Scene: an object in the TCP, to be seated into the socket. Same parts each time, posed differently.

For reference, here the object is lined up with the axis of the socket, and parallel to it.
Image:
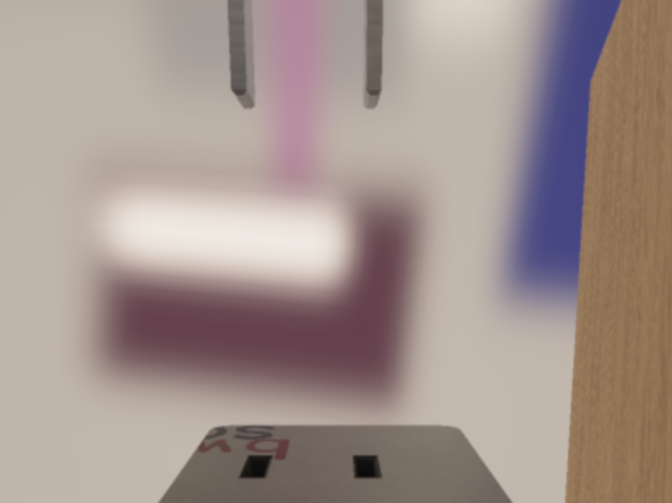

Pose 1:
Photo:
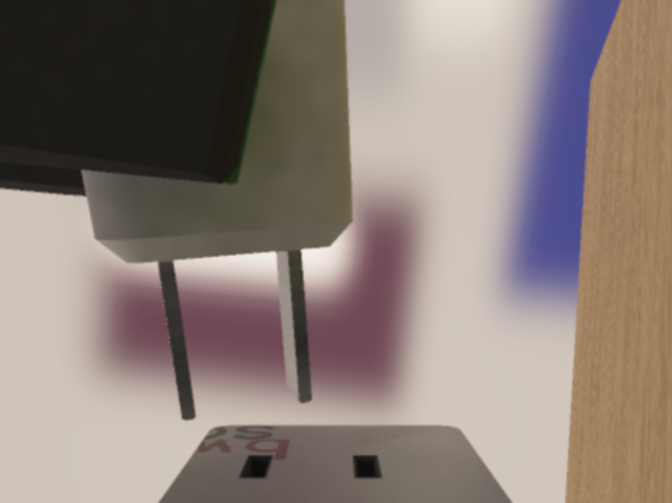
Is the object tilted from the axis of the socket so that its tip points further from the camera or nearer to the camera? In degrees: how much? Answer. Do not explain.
6° further

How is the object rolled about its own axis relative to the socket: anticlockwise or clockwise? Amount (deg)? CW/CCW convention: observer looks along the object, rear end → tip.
16° anticlockwise

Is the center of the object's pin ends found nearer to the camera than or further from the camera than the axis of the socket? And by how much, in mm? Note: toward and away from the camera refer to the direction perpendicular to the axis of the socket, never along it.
1.0 mm further

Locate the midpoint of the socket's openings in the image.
[311, 466]

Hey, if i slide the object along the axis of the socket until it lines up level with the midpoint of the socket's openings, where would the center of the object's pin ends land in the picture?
[247, 465]

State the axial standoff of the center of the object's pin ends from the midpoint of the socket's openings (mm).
7.4

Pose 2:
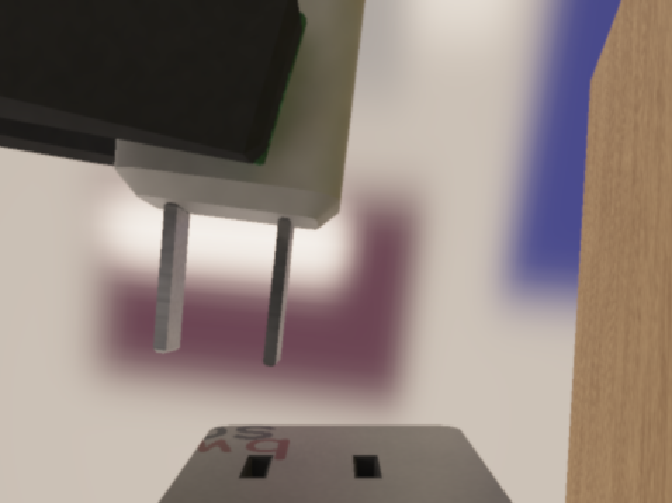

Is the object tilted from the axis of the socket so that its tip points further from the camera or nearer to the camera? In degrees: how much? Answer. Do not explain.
4° nearer

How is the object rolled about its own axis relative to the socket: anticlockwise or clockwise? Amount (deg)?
0°

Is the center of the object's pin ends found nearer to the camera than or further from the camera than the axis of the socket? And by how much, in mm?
7.6 mm further

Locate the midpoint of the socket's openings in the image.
[311, 466]

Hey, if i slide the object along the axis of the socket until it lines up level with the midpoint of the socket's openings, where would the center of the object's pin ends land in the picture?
[223, 448]

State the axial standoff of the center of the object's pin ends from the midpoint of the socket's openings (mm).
11.6

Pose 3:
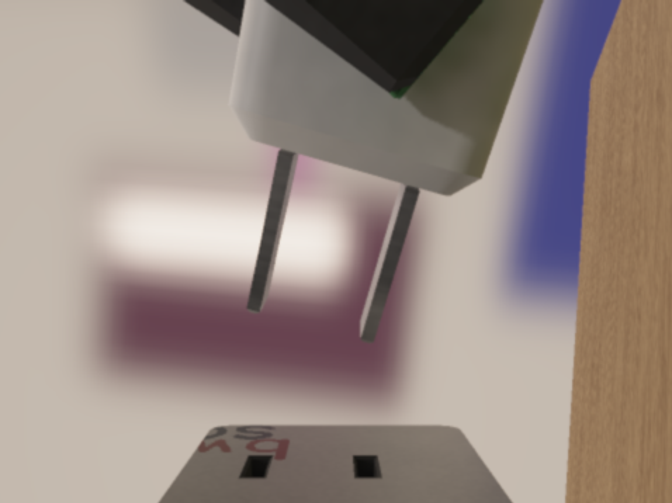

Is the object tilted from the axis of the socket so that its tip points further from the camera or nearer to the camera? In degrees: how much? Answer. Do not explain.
12° further

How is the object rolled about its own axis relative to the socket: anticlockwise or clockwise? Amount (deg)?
1° clockwise

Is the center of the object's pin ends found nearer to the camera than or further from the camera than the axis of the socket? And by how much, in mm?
2.7 mm further

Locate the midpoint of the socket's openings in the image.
[311, 466]

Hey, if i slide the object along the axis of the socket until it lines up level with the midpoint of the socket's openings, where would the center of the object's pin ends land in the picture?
[313, 458]

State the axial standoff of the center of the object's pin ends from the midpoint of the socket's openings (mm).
16.5

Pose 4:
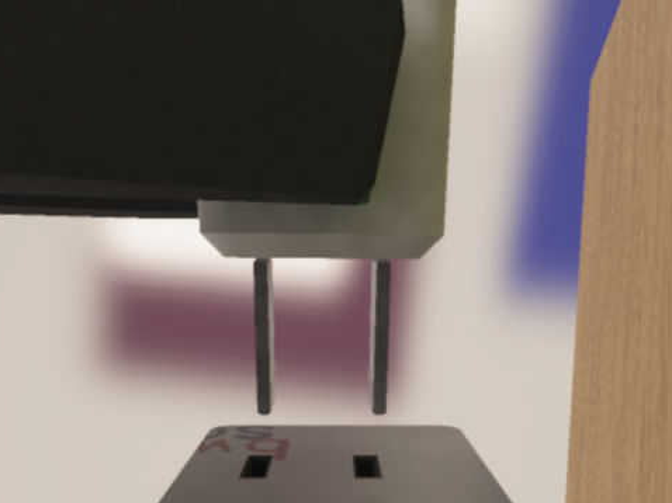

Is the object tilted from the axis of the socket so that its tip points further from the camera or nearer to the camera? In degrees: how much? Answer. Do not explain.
1° further

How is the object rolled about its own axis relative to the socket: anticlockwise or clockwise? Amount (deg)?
1° anticlockwise

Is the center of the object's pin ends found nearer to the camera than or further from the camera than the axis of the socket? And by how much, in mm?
1.3 mm further

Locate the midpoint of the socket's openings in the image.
[311, 466]

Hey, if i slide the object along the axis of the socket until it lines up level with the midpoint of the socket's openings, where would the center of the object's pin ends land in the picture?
[322, 462]

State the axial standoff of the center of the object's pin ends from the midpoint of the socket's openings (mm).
6.5

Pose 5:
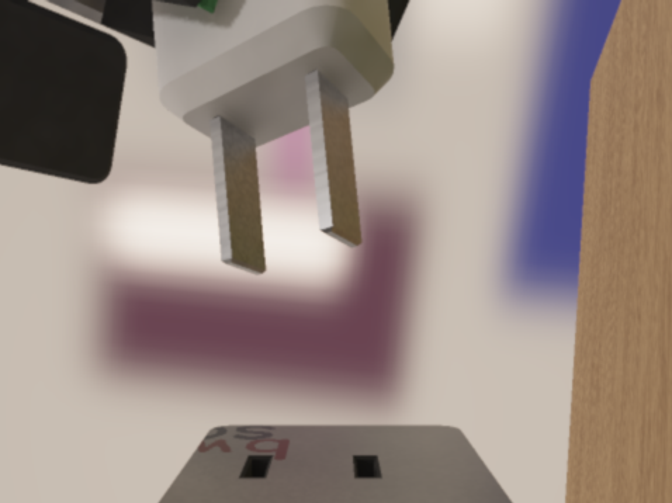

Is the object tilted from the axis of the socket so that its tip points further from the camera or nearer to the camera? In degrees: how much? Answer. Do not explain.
19° nearer

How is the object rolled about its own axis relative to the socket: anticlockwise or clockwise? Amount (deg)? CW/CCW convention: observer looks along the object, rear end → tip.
29° clockwise

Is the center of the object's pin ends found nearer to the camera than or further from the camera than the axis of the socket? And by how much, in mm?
1.6 mm further

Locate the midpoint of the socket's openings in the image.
[311, 466]

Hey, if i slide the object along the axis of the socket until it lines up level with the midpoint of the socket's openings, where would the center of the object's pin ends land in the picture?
[294, 461]

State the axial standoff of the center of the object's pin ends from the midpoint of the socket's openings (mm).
23.6

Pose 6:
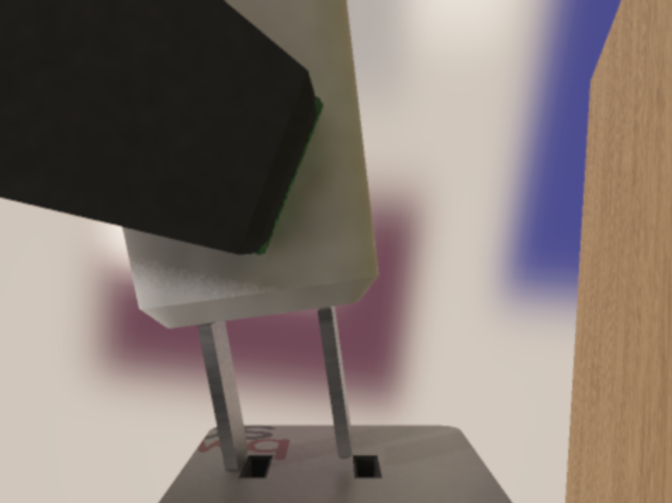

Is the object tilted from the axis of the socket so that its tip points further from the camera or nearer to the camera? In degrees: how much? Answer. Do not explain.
1° nearer

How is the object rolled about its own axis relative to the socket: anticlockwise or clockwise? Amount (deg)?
2° clockwise

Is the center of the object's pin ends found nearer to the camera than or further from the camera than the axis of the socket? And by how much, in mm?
0.2 mm further

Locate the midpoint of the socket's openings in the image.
[311, 466]

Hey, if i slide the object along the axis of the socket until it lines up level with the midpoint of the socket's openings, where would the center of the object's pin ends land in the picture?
[291, 465]

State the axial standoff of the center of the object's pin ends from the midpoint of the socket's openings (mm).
1.1

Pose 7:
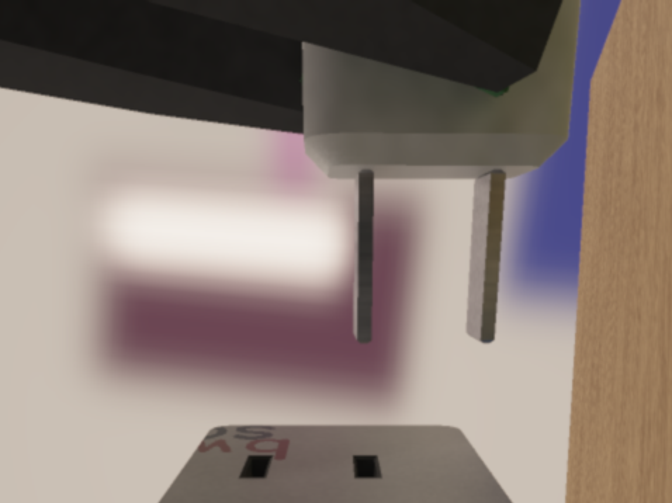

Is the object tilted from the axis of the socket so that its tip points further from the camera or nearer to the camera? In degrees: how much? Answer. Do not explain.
0°

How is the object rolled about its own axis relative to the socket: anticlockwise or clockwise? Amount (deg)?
2° anticlockwise

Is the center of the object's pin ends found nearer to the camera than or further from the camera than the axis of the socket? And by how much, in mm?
0.4 mm nearer

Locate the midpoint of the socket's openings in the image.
[311, 466]

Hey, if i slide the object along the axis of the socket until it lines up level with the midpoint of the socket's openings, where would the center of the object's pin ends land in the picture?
[416, 469]

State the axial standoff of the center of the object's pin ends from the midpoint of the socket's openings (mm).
14.8
